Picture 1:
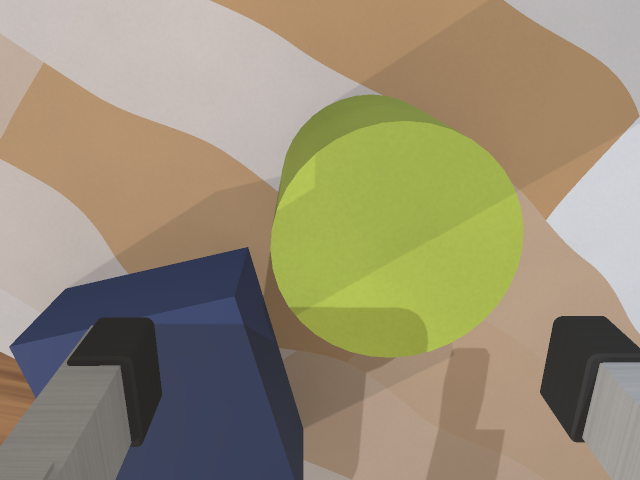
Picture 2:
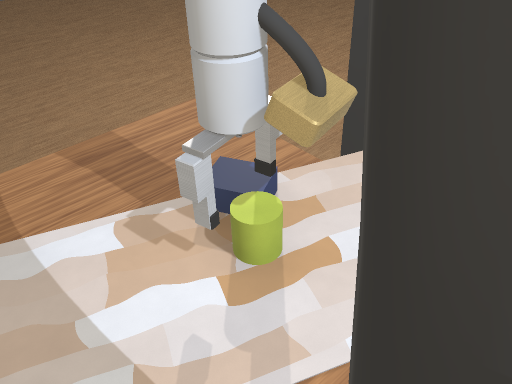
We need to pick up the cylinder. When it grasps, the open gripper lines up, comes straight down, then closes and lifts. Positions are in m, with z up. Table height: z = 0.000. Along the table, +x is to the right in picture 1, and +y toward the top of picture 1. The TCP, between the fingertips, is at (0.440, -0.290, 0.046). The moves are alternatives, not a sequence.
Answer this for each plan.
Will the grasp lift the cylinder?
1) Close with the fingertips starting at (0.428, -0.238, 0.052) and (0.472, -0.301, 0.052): No.
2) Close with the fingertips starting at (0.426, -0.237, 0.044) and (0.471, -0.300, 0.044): Yes.
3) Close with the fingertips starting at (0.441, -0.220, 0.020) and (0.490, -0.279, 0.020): No.
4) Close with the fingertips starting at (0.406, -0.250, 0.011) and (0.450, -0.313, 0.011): No.
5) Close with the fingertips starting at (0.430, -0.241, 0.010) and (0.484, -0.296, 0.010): Yes.
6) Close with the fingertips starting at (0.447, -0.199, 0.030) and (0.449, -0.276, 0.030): No.
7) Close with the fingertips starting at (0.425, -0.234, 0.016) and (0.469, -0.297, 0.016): Yes.
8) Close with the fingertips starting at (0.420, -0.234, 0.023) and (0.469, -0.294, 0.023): Yes.
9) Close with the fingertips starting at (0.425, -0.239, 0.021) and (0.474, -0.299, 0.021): Yes.
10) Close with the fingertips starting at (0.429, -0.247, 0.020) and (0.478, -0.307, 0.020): Yes.
